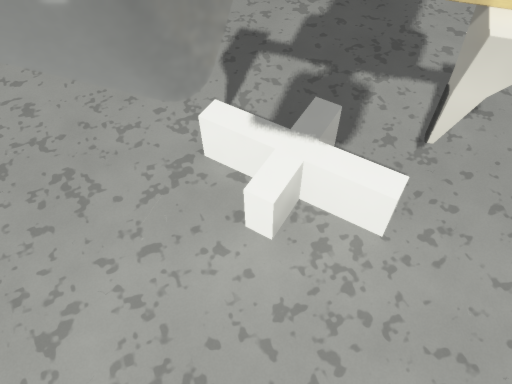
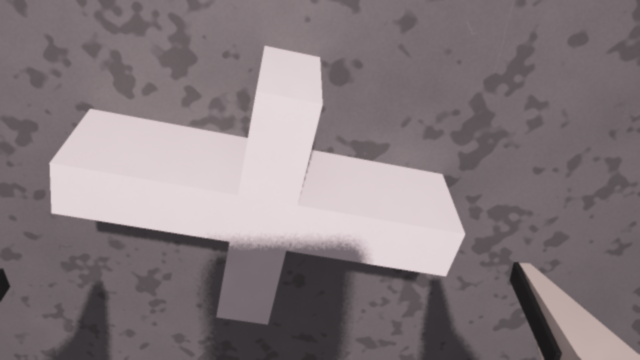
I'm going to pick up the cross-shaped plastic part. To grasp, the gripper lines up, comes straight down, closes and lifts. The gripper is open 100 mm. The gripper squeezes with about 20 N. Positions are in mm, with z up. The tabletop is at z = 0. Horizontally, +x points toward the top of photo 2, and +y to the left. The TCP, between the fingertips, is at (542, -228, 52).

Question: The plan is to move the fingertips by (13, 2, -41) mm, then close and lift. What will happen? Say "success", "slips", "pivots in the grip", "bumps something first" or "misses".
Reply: success
